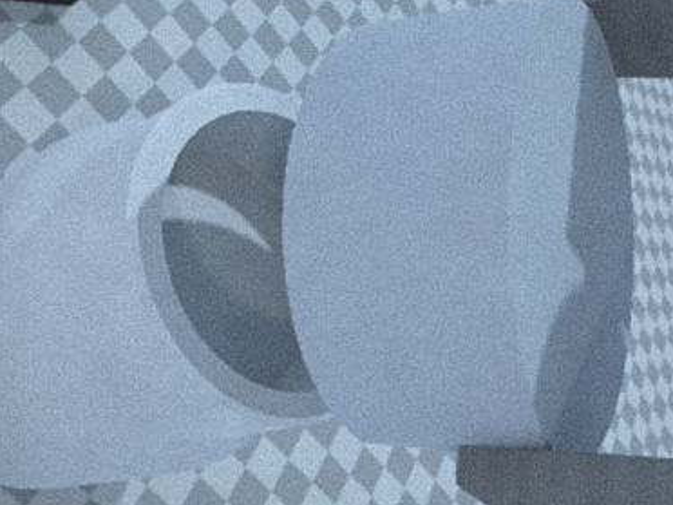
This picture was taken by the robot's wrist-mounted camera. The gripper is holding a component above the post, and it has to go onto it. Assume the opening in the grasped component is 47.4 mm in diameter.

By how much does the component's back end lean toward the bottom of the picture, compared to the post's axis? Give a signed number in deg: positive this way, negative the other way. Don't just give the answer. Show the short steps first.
Leading end at (395, 233)
20 mm back along its center line: (557, 229)
If it were straight, that would be at (534, 186)
The difference has a component of 49.8 px toward the bottom of the picture
At about 9.21 px/mm, that's 49.8 / 9.21 = 5.4 mm
Its back end leans asin(5.4 / 20) = 16° that way, so its leading end points toward the top of the picture
So: +16

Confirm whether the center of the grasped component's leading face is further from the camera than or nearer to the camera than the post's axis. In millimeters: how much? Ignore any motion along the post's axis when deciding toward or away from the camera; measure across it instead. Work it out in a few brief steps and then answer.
Leading end at (395, 233), post at (285, 247)
Gap along the axis ≈ 16.4 mm
Pushed straight on, it lands at (305, 263)
Its miss has a component of 13.8 px further from the camera
Scale that way ≈ 5.37 px/mm
Offset = 13.8 / 5.37 = 2.6 mm
So: 2.6 mm further

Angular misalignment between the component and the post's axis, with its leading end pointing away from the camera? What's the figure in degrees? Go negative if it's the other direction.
-11

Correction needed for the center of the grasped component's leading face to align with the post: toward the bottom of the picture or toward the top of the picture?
Up
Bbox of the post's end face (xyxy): [138, 88, 399, 417]
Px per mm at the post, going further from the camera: 5.5
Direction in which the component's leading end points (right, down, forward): [-0.87, 0.02, 0.49]
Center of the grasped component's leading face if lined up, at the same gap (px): (374, 214)
